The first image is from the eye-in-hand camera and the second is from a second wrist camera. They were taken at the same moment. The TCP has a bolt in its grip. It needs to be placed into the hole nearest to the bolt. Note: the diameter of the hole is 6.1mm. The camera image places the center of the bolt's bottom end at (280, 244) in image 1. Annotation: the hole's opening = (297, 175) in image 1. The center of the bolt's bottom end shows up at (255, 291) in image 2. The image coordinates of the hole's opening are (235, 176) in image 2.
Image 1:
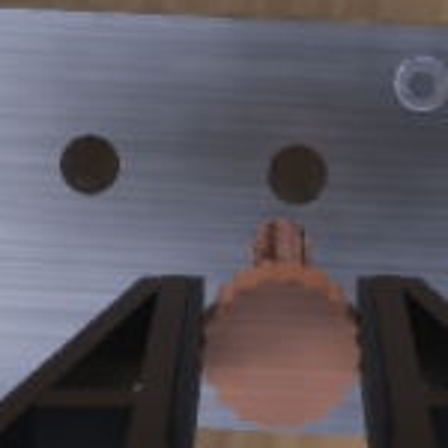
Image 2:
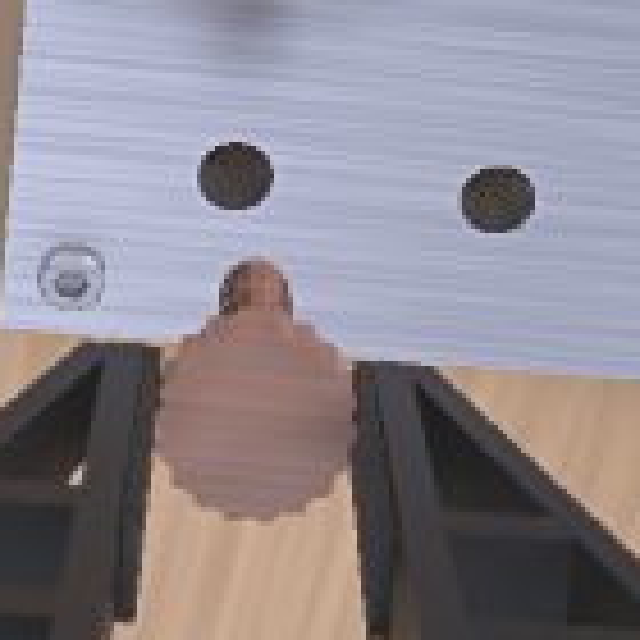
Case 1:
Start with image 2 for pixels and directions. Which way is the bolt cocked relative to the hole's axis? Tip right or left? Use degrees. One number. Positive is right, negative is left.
1.3
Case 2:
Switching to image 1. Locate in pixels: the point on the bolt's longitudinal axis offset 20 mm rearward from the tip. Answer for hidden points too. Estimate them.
(280, 350)
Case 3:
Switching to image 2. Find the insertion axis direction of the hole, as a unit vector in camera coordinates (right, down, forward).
[-0.03, -0.31, 0.95]
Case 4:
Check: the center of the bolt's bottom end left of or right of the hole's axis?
Right
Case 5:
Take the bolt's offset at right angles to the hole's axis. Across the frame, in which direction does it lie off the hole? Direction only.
right
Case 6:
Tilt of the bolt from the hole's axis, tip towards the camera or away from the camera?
Away
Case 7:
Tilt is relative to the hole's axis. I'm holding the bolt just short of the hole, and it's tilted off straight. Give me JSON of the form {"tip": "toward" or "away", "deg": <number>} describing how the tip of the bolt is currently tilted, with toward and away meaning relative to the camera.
{"tip": "away", "deg": 9.6}
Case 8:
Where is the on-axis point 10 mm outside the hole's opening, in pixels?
(238, 241)
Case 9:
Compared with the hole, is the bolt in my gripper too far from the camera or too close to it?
It's too close to the camera.
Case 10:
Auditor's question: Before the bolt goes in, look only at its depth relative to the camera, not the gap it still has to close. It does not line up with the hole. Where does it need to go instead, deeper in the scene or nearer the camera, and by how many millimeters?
Deeper in the scene, 2.1 mm
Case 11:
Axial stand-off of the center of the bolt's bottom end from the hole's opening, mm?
20.3 mm
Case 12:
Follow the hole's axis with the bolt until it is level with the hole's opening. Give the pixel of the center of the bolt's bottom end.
(247, 152)
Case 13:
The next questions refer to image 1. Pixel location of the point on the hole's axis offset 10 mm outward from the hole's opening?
(294, 195)
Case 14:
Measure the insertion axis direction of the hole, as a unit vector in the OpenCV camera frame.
[0.04, 0.01, 1.00]
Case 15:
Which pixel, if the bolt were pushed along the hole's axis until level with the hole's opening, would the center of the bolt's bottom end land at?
(289, 196)
